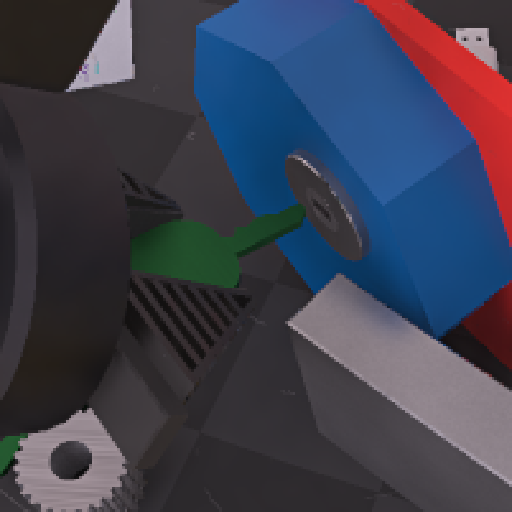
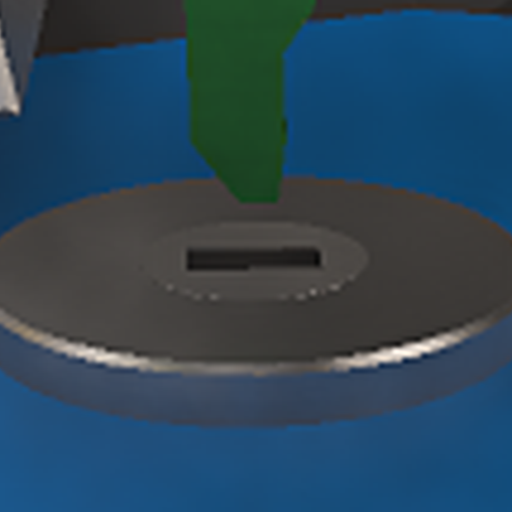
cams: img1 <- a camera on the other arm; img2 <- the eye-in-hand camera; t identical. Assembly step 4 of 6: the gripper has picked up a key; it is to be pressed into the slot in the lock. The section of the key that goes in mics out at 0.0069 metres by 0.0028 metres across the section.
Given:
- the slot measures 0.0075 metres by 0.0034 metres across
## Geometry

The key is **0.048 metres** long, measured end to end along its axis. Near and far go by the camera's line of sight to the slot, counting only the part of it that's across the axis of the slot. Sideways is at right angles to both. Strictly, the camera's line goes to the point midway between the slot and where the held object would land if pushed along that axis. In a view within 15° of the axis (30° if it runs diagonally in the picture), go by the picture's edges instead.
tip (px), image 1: (302, 209)
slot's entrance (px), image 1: (321, 209)
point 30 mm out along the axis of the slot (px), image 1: (222, 276)
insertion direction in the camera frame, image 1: [0.77, -0.47, 0.42]
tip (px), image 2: (258, 188)
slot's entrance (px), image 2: (253, 259)
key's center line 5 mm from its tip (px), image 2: (257, 86)
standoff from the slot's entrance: 4.9 mm
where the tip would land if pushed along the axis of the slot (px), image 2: (259, 287)
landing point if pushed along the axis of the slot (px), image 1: (319, 198)
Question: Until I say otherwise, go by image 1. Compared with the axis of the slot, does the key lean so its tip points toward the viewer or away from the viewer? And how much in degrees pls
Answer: 9° away
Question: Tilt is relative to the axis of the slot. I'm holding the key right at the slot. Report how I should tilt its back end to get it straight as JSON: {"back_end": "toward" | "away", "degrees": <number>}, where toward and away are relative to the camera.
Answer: {"back_end": "away", "degrees": 9}
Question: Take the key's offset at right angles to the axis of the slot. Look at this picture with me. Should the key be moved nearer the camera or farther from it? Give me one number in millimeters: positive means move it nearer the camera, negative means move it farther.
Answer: -3.6 mm
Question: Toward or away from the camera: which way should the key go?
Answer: Away from the camera
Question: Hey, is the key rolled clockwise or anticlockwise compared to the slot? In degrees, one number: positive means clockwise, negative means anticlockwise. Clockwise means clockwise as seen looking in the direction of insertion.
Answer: 2
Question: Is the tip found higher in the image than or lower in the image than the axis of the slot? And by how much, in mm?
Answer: 2.6 mm higher
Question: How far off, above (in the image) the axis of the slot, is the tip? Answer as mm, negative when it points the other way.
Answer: 2.6
